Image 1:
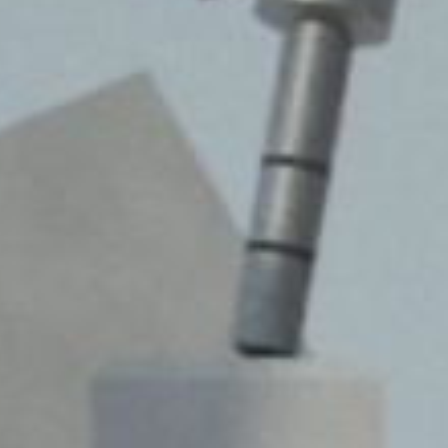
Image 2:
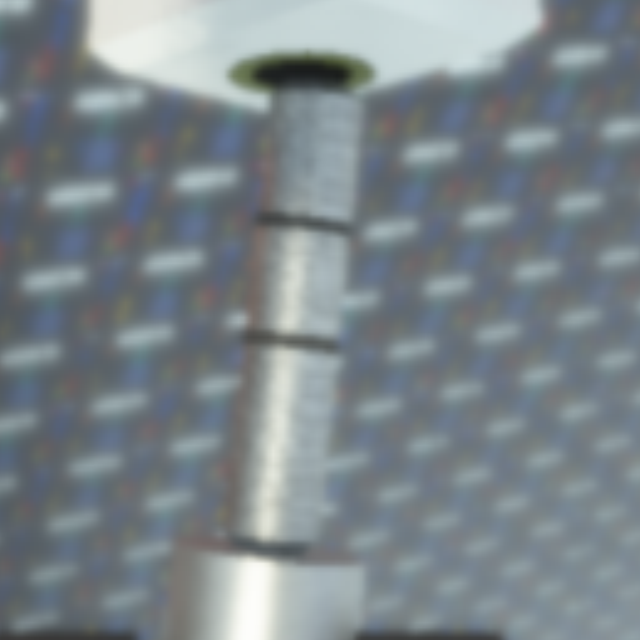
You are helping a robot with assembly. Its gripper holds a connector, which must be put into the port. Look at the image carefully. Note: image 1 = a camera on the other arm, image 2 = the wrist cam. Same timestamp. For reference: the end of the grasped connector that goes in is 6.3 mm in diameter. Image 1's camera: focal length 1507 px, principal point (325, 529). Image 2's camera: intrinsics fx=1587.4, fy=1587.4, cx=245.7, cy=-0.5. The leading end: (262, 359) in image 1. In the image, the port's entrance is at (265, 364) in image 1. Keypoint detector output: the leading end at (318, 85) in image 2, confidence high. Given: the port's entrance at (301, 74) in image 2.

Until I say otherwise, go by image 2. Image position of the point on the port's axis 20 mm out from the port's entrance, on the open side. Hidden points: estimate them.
(305, 377)

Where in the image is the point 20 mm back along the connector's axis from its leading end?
(286, 388)

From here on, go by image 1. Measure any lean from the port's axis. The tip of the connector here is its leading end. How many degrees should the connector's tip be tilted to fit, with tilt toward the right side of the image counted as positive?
10°

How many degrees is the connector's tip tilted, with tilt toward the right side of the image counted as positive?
-10°

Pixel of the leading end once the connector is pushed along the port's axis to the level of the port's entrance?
(262, 365)

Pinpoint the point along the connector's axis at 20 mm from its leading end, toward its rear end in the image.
(301, 136)

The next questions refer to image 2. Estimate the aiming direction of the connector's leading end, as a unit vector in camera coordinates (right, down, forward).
[0.11, -0.97, 0.21]

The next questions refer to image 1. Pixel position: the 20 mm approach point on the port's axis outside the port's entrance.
(264, 134)

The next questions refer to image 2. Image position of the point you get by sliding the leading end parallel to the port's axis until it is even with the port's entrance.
(318, 77)

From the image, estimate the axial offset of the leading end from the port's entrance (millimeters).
1

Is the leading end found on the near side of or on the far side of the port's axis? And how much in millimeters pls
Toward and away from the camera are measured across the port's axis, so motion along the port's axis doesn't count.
1 mm to the far side
